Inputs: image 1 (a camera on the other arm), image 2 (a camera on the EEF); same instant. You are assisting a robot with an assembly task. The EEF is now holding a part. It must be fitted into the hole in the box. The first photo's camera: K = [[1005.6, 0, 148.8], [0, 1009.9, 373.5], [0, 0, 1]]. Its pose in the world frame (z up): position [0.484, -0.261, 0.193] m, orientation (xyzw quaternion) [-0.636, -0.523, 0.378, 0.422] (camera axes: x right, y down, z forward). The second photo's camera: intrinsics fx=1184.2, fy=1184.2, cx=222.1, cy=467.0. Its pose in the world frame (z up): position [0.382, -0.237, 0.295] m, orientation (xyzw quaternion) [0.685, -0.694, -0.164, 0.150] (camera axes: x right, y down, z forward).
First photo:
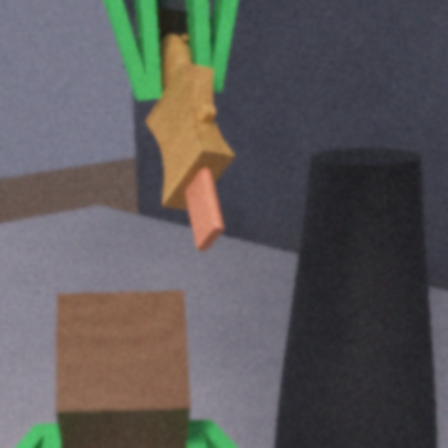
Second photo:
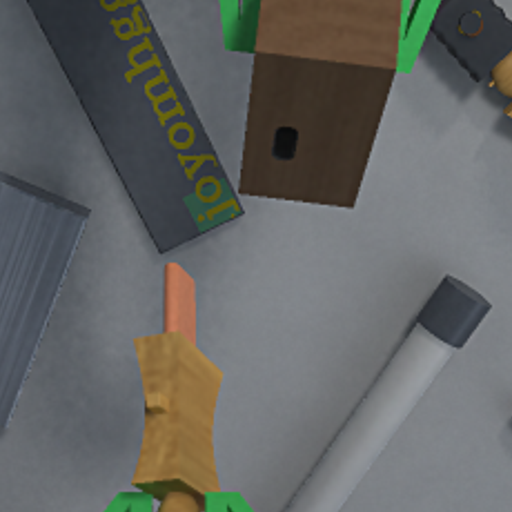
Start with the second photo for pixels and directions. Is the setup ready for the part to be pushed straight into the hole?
No. Swing the part's tail end 7° to the left, pivoting on its tip. Roll it 24° clockwise, as seen from its tail end. Shift the part 11 mm to the right. Then guide it straight in.

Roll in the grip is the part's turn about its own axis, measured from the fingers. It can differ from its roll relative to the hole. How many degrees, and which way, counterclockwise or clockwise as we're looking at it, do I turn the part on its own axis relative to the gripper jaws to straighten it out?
23 degrees clockwise

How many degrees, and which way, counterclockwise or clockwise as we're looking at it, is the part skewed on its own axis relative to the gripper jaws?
23 degrees counterclockwise
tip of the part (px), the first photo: (210, 239)
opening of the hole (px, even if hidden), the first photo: (142, 357)
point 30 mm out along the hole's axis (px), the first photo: (136, 182)
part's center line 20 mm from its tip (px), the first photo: (187, 133)
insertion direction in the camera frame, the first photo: [0.03, 0.89, -0.45]
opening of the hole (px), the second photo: (284, 144)
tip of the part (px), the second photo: (179, 274)
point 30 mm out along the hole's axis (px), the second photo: (259, 368)
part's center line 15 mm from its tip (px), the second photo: (179, 391)
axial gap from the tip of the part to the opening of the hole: 19 mm
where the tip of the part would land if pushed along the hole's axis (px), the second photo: (199, 133)
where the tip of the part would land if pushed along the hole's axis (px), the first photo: (219, 355)
